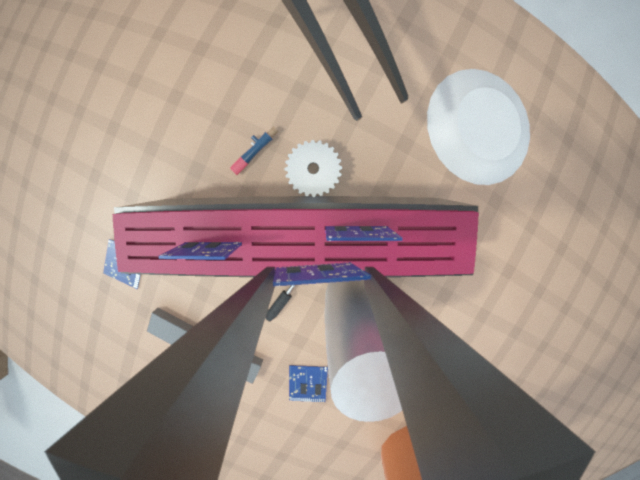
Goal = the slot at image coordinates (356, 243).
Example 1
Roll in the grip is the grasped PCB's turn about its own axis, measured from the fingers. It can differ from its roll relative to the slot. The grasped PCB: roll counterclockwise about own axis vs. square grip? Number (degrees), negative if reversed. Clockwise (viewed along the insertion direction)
+3
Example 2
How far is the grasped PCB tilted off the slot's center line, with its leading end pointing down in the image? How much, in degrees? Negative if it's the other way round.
+7
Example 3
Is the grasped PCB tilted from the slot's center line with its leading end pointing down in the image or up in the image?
Down
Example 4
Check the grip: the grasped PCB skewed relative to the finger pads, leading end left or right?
Left
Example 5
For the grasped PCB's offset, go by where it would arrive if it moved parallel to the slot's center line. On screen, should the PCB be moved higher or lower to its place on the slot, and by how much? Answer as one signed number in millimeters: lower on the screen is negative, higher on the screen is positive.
+5 mm
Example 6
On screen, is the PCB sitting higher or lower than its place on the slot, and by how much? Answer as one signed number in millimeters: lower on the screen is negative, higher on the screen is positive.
-5 mm
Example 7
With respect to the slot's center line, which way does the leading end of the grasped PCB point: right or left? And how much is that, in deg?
6° left
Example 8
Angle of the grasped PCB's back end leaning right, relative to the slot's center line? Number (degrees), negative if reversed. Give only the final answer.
+6
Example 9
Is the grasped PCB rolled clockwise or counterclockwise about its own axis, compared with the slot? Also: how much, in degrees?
3° counterclockwise
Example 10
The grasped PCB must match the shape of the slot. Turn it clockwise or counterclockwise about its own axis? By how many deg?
3° clockwise
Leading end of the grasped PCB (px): (313, 266)
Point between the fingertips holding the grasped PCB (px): (319, 275)
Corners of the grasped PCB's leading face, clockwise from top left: (276, 267), (350, 262), (350, 265), (276, 270)
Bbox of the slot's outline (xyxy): [324, 241, 388, 245]
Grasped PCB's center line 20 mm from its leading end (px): (317, 272)
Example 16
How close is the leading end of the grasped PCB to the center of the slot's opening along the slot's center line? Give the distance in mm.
Hard to tell when looking along the axis: roughly 26 to 47 mm. A side view would help.
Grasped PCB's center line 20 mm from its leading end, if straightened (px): (312, 278)
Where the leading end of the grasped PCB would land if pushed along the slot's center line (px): (314, 252)
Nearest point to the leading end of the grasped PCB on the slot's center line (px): (363, 256)
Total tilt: 9°
